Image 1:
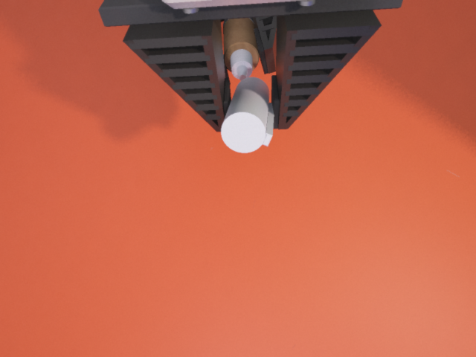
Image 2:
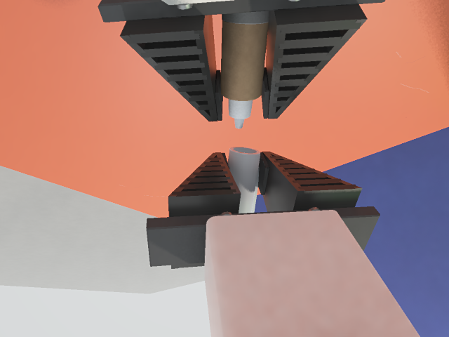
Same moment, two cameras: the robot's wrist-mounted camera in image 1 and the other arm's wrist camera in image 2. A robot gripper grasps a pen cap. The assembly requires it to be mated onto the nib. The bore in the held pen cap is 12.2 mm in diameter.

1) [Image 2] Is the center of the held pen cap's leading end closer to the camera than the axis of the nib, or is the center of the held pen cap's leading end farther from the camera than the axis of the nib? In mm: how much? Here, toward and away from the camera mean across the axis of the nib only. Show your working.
Image 2: leading end at [244, 150], nib at [238, 127]
Image 1: leading end at [252, 94], nib at [242, 78]
Let g be the gap along the axis, d the offset away from image 2's camera, and s the offset to the right in image 2
s ≈ 3.8 mm
In image 2 it looks 11.5 mm out along the axis: 0.9 g - 0.44 d + 0.01 s = 11.5
In image 1 it looks 7.4 mm out along the axis: 0.55 g + 0.82 d - 0.18 s = 7.4
Solving: g = 13.2 mm, d = 1.0 mm
So: farther, 1.0 mm
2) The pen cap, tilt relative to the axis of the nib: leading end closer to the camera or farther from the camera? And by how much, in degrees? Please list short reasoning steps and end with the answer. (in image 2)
Leading end at [244, 150]
20 mm back along its center line: [240, 186]
If it were straight, that would be at [242, 181]
The difference has a component of 6.8 px closer to the camera
At about 1.12 px/mm, that's 6.8 / 1.12 = 6.1 mm
Its tail end leans asin(6.1 / 20) = 18° that way, so its leading end points farther from the camera
So: farther, 18 deg
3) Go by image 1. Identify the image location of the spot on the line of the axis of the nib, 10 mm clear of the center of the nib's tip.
[243, 90]
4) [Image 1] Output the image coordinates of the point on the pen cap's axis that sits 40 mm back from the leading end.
[243, 132]
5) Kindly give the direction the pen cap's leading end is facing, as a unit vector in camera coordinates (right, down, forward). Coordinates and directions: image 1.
[0.13, -0.55, 0.82]
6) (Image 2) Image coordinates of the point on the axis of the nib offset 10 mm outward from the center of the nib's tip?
[237, 145]
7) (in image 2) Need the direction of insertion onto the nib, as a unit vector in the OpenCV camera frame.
[0.02, -0.83, -0.56]
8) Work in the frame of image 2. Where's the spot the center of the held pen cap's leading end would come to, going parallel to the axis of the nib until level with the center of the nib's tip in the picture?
[246, 126]
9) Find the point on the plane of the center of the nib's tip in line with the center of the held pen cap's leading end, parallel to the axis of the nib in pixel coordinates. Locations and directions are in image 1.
[250, 77]
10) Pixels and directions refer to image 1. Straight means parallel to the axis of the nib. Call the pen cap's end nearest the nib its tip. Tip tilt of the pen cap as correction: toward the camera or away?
As correction, the tip should be tilted 17° toward the camera.
